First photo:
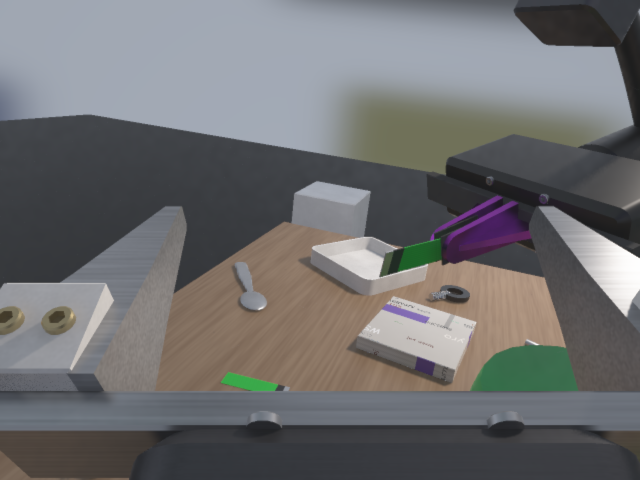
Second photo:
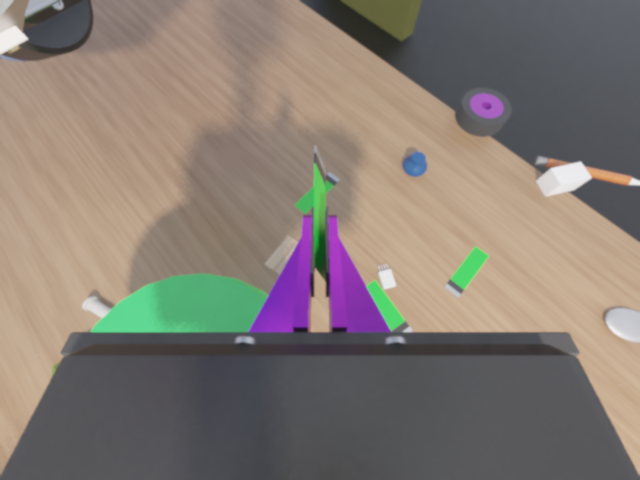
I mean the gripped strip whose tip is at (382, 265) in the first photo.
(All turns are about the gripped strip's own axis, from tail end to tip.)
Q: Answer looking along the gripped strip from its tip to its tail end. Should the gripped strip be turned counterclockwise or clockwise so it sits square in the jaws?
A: counterclockwise

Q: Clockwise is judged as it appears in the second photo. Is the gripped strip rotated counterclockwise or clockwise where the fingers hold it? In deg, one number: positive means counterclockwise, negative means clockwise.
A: 16

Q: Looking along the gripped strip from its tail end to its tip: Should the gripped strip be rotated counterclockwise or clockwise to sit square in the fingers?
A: clockwise
